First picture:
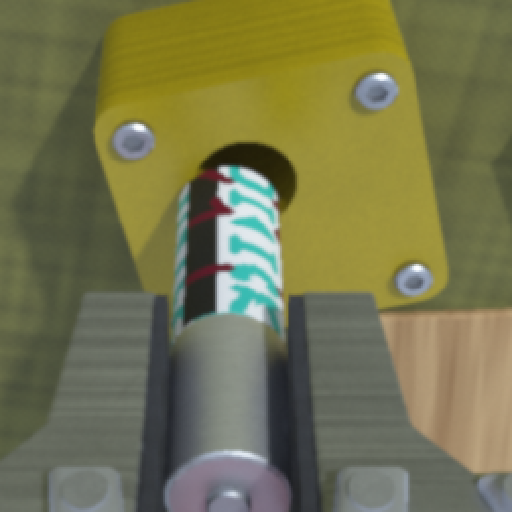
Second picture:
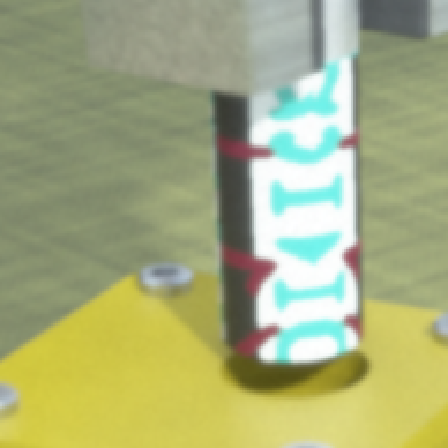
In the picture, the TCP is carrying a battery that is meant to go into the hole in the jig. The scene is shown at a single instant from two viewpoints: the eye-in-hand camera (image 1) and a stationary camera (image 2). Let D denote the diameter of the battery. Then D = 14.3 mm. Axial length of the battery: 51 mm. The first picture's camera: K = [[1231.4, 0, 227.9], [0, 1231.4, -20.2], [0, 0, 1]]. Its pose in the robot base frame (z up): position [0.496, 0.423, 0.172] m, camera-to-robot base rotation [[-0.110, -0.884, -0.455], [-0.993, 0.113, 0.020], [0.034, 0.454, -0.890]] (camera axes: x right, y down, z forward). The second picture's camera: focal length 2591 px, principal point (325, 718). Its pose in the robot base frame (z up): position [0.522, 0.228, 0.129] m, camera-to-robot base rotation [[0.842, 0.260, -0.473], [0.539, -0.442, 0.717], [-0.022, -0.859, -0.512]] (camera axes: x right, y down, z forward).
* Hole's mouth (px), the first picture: (245, 184)
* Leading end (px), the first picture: (228, 205)
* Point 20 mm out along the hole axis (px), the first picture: (252, 276)
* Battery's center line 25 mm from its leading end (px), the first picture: (228, 331)
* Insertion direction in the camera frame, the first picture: [-0.03, -0.45, 0.89]
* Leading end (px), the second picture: (292, 338)
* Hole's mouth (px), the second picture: (295, 367)
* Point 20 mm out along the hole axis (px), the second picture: (289, 174)
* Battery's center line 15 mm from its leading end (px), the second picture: (288, 193)
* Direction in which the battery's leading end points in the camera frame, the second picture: [0.03, 0.88, 0.47]
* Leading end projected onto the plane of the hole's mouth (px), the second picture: (293, 354)
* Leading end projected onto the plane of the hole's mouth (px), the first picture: (228, 198)

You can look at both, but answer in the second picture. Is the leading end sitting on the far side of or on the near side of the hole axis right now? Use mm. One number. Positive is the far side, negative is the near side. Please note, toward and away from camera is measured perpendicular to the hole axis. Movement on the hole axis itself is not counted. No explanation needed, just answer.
3.5

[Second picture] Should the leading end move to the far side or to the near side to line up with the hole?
Near side

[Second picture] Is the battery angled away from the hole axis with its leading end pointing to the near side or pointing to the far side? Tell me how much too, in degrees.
Near side, 3°
